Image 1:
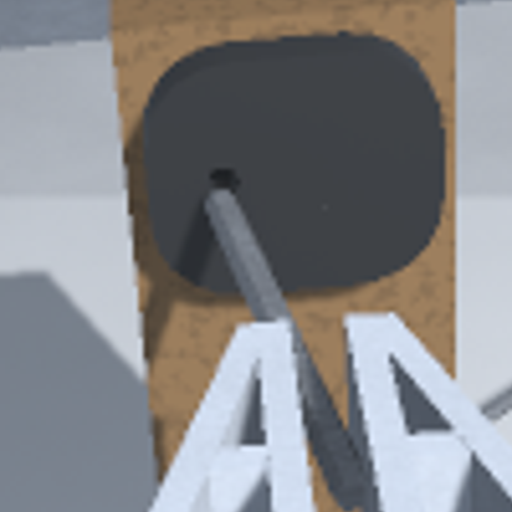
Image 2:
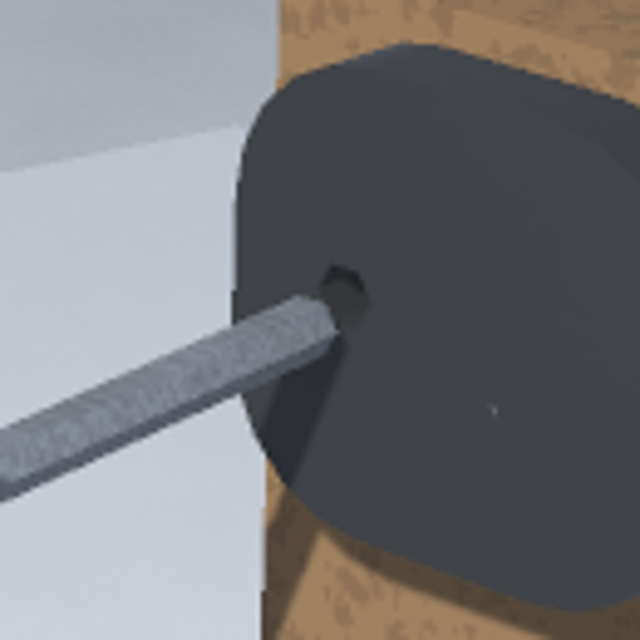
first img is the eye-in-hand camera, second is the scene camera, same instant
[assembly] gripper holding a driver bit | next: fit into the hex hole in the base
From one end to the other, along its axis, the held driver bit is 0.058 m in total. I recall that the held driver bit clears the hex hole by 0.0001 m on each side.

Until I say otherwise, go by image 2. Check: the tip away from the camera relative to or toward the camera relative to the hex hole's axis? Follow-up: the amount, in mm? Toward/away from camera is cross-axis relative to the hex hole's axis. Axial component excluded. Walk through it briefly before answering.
Image 2: tip at (312, 324), hex hole at (344, 296)
Image 1: tip at (220, 202), hex hole at (223, 183)
Let g be the gap along the axis, d the offset away from image 2's camera, and s the offset downward in image 2
s ≈ 0.9 mm
In image 2 it looks 2.3 mm out along the axis: 0.69 g + 0.72 d = 2.3
In image 1 it looks -0.6 mm across the axis (right is positive): -0.9 d + 0.43 s = -0.6
Solving: g = 2.2 mm, d = 1.1 mm
Answer: Away, 1.1 mm
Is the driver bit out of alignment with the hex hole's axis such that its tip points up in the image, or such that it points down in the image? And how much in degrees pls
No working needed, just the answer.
Up, 3°
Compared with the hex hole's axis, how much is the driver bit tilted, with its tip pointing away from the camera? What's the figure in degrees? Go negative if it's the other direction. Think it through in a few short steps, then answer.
Tip at (312, 324)
20 mm back along its center line: (112, 415)
If it were straight, that would be at (75, 408)
The difference has a component of 30.1 px toward the camera
At about 12.48 px/mm, that's 30.1 / 12.48 = 2.4 mm
Its rear end leans asin(2.4 / 20) = 7° that way, so its tip points away from the camera
Answer: 7
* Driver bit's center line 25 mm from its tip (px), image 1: (268, 308)
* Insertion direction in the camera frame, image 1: [-0.06, -0.50, 0.86]
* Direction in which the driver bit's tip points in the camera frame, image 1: [-0.18, -0.48, 0.86]
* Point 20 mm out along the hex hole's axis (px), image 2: (108, 379)
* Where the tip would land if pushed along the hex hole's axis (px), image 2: (336, 316)
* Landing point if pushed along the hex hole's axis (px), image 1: (219, 194)
